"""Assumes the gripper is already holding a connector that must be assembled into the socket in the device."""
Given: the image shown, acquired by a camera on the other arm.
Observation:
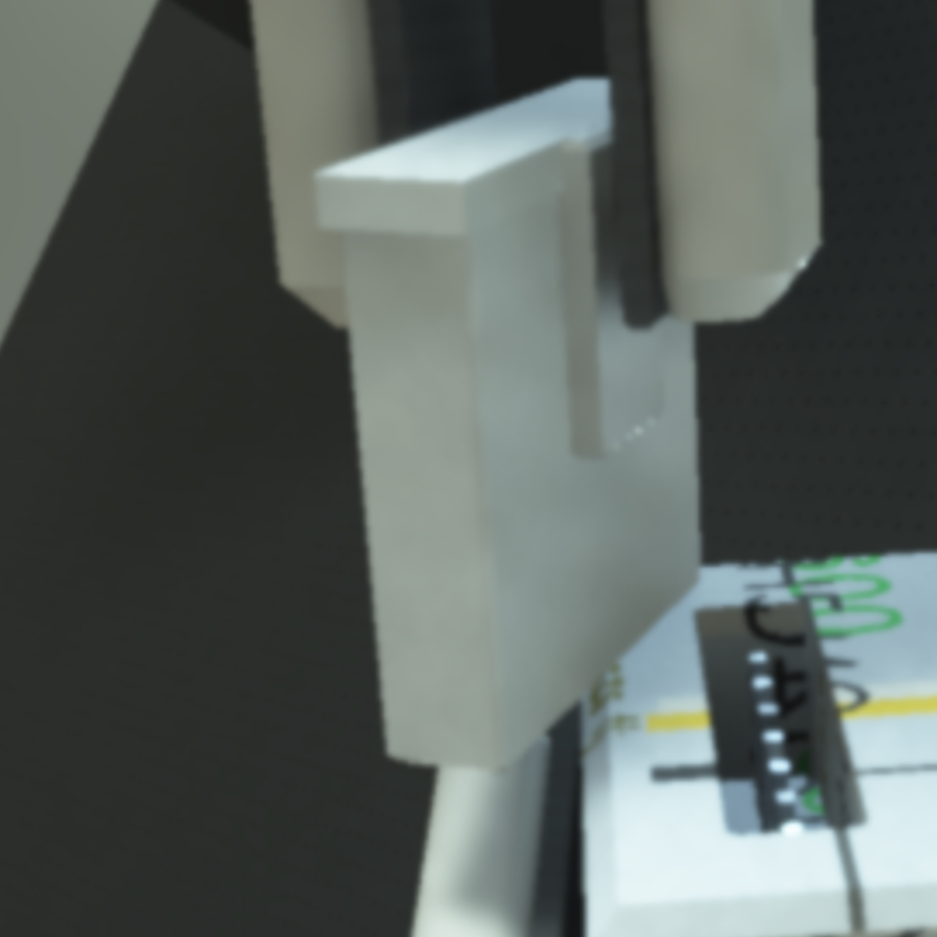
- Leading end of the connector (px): (558, 664)
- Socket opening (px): (772, 705)
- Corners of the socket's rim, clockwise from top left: (692, 607), (810, 600), (871, 827), (725, 837)
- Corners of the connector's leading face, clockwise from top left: (383, 761), (601, 573), (704, 583), (505, 777)
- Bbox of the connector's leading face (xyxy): [383, 573, 704, 777]
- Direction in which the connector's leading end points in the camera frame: [0.01, 0.92, 0.39]
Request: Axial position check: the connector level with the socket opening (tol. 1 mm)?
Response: Yes
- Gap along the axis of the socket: 0.0009 m
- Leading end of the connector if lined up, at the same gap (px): (771, 687)
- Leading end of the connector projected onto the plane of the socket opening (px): (560, 683)
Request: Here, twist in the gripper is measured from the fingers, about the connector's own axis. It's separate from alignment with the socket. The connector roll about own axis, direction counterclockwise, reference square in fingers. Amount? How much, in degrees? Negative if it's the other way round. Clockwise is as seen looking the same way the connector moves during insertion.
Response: -10
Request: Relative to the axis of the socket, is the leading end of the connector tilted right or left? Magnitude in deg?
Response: 1° left
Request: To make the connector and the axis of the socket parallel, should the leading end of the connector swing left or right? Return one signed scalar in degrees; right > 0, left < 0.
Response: 1
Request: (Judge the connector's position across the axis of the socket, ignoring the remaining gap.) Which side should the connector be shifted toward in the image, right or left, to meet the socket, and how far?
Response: Right, 9.5 mm
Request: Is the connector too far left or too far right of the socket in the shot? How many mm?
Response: Left, 9.5 mm
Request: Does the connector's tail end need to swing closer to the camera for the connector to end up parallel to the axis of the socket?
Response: Yes
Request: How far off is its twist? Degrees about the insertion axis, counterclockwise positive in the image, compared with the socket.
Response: -23
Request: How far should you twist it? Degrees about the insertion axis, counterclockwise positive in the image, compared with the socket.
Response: +23
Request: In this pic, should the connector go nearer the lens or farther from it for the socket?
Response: Nearer
